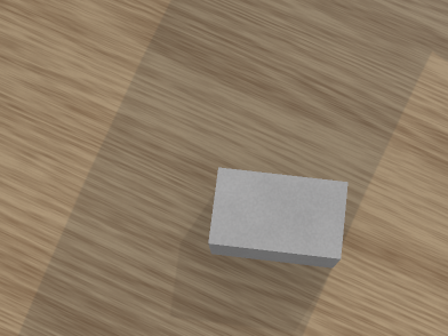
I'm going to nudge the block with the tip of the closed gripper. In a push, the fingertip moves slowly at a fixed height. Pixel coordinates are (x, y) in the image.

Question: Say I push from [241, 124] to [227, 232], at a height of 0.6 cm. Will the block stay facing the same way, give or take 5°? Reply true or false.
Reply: false
